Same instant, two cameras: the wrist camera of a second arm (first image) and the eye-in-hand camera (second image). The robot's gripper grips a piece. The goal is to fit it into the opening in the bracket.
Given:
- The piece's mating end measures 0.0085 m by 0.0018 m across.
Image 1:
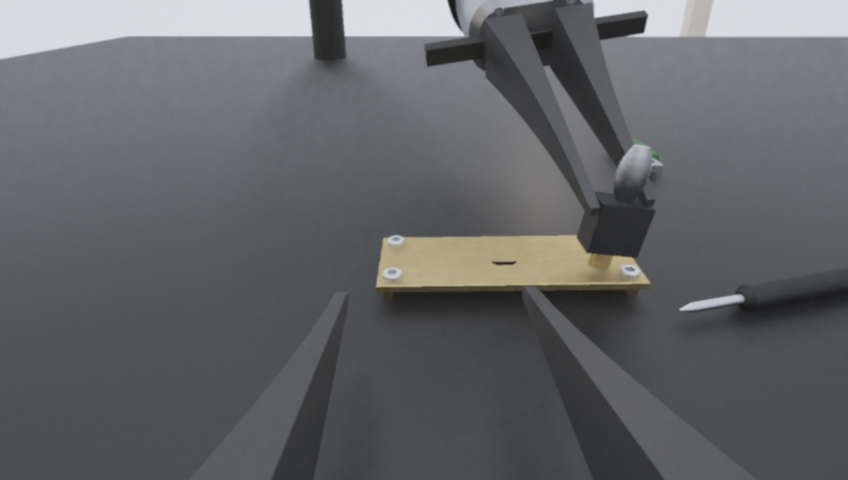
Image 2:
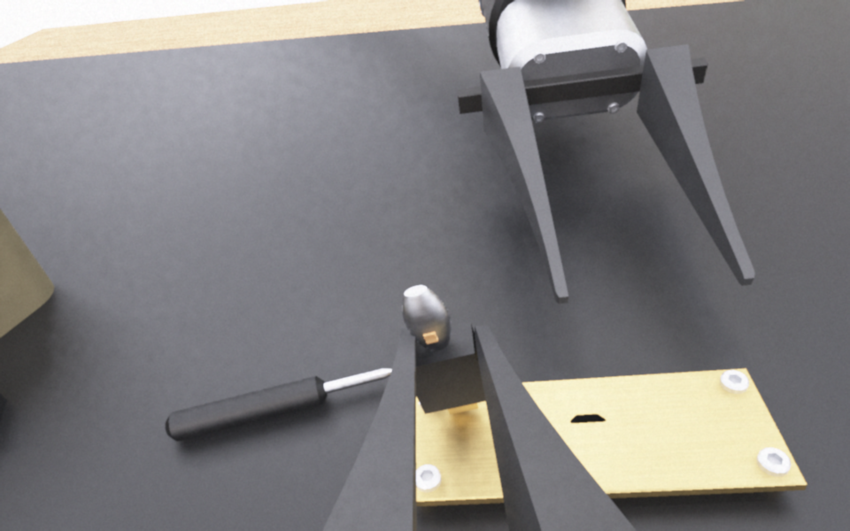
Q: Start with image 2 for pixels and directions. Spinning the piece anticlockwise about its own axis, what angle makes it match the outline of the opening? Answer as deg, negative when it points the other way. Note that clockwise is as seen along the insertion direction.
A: -3
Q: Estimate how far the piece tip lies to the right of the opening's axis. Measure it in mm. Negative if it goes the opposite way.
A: -33.5
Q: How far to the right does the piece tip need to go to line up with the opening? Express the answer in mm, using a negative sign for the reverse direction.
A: 33.5
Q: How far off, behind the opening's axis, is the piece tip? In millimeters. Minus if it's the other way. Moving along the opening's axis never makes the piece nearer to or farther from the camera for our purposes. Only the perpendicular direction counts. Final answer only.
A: 3.1
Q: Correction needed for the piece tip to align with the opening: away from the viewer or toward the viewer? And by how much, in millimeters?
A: 3.1 mm toward
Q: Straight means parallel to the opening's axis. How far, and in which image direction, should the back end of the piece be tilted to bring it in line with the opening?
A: 9° to the right
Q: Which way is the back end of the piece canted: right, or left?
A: It's canted left.
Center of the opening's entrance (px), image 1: [504, 263]
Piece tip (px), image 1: [599, 267]
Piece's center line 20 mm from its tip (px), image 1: [616, 217]
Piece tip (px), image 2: [464, 409]
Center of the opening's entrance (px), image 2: [587, 418]
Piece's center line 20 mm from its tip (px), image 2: [444, 362]
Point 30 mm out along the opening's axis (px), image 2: [592, 340]
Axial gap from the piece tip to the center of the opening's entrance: 0.8 mm
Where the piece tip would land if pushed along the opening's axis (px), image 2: [464, 410]
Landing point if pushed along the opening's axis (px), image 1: [598, 269]
